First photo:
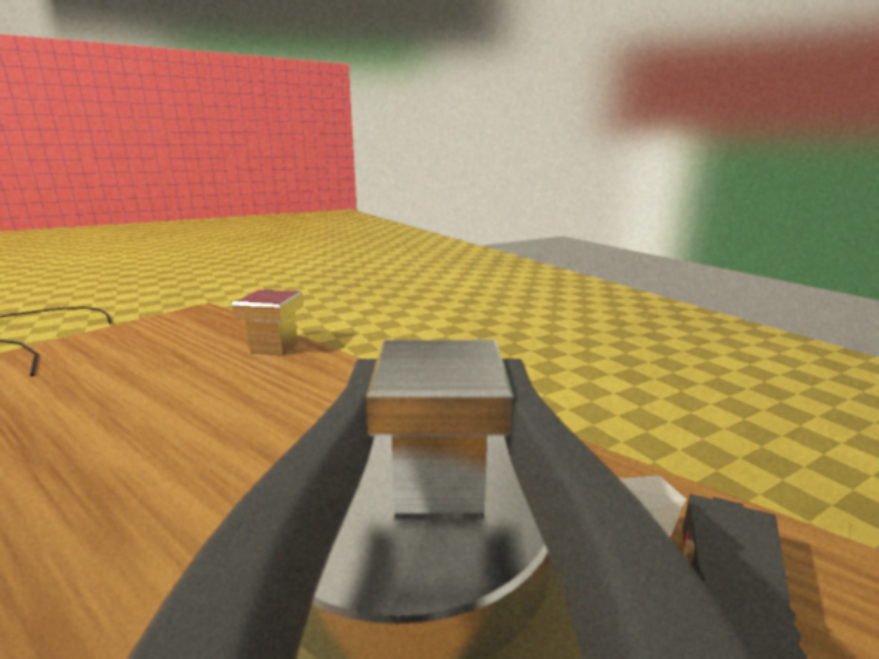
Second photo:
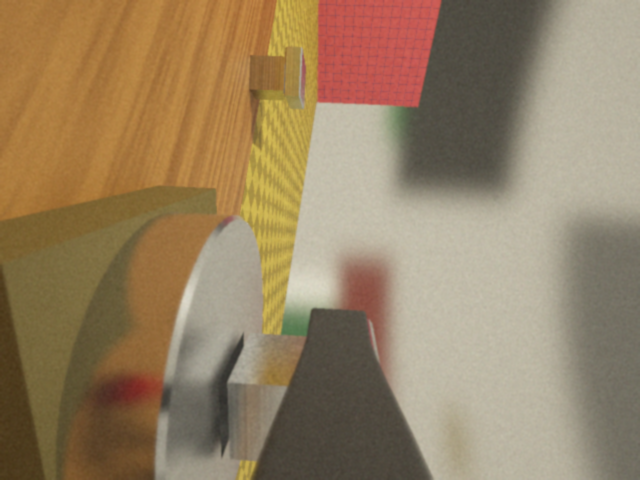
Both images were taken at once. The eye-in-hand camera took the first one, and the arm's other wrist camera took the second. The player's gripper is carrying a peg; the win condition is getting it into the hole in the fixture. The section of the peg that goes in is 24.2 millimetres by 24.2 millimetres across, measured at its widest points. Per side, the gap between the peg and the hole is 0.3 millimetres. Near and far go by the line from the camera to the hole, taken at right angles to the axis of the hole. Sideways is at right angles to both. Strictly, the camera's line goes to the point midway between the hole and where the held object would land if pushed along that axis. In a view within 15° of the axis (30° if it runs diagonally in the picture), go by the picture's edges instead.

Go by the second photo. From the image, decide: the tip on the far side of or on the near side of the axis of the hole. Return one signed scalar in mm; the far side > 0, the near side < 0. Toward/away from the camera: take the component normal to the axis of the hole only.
0.0
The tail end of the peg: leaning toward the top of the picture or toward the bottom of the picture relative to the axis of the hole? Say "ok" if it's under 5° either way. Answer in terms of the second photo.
ok
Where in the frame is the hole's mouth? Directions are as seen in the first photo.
(439, 489)
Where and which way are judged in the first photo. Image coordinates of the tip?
(439, 483)
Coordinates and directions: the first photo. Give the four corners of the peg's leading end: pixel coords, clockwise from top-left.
(401, 458), (477, 458), (484, 512), (394, 512)
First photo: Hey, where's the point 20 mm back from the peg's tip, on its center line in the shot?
(439, 423)
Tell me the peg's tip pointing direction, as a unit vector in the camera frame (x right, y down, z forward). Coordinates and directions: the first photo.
[0.00, 0.94, 0.35]
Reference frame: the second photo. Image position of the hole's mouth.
(233, 390)
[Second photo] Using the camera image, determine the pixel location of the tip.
(241, 390)
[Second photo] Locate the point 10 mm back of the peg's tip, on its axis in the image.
(274, 393)
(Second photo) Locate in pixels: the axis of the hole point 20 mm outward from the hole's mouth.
(301, 395)
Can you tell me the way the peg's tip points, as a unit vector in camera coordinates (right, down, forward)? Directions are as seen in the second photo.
[-1.00, -0.05, 0.03]
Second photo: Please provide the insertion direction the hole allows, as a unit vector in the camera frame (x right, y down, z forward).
[-1.00, -0.05, 0.03]
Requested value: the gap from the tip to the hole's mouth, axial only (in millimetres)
2.2
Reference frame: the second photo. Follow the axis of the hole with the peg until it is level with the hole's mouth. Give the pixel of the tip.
(233, 390)
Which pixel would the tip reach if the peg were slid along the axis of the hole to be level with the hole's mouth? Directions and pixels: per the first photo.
(439, 489)
